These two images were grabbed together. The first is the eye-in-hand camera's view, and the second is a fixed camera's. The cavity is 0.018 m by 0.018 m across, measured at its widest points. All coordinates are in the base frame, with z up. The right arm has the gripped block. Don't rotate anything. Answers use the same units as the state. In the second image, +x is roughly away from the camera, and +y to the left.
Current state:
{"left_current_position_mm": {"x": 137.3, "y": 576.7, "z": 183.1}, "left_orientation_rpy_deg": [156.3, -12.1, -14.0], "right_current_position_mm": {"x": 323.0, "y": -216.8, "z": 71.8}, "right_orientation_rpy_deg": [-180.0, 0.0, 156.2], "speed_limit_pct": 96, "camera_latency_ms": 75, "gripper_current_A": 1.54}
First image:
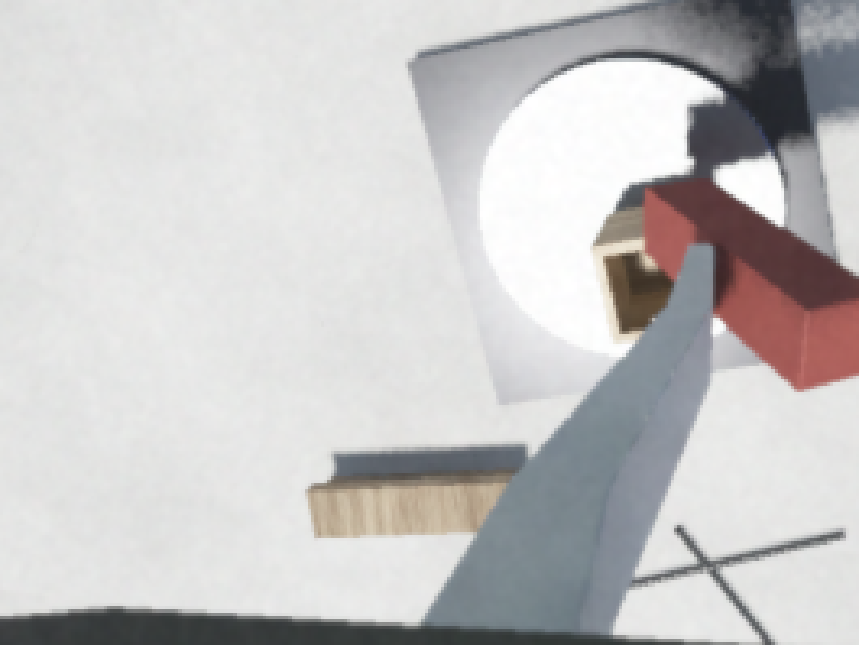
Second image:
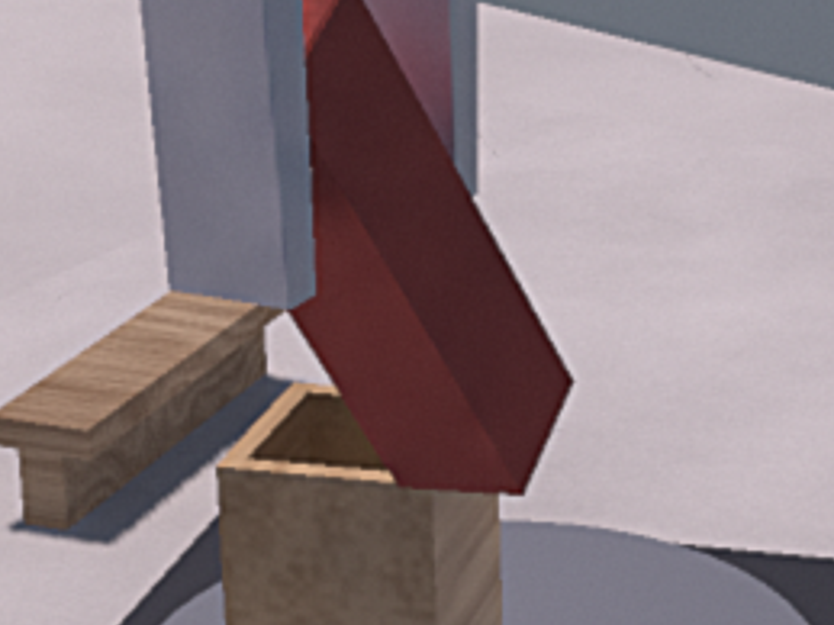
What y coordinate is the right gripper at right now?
-216.8 mm
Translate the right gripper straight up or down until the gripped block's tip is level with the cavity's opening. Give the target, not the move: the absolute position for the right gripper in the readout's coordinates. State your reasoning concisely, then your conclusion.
Now at {"x": 323.0, "y": -216.8, "z": 71.8}
Move by {"x": 0.0, "y": 0.0, "z": -4.4}
x: 323.0 + 0.0 = 323.0
y: -216.8 + 0.0 = -216.8
z: 71.8 - 4.4 = 67.4
Answer: {"x": 323.0, "y": -216.8, "z": 67.4}
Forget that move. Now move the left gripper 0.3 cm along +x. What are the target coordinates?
{"x": 140.3, "y": 576.7, "z": 183.1}
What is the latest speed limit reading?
96%
